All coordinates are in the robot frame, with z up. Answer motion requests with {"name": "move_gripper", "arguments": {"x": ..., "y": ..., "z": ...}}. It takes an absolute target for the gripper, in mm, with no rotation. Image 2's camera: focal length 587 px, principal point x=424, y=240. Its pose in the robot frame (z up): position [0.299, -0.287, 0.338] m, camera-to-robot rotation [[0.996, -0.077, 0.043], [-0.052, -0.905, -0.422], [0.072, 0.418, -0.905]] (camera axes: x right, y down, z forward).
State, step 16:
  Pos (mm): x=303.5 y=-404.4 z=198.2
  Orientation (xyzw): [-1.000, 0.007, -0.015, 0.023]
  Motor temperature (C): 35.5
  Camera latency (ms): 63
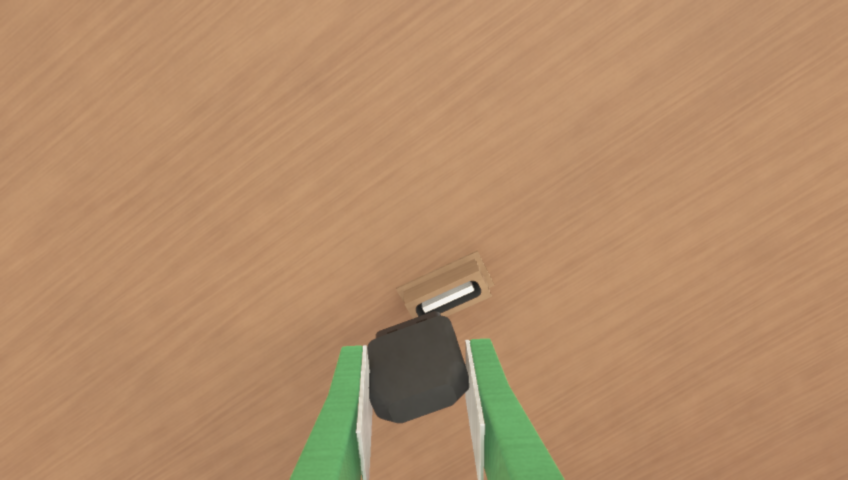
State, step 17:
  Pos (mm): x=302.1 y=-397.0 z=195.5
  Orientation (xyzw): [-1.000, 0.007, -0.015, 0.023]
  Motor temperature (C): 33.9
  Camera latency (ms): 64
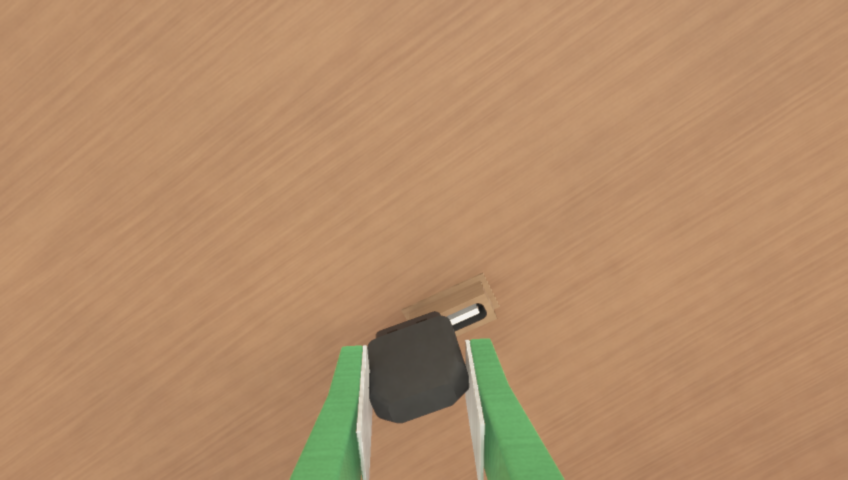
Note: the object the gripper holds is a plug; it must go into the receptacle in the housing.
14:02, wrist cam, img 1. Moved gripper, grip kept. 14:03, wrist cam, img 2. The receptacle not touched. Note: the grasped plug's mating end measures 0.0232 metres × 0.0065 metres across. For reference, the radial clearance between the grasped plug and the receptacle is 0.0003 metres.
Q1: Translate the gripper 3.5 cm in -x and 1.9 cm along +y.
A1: {"name": "move_gripper", "arguments": {"x": 267.1, "y": -378.0, "z": 195.5}}

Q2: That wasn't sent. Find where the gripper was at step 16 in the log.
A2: x=303.5 y=-404.4 z=198.2

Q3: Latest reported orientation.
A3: [-1.000, 0.007, -0.015, 0.023]
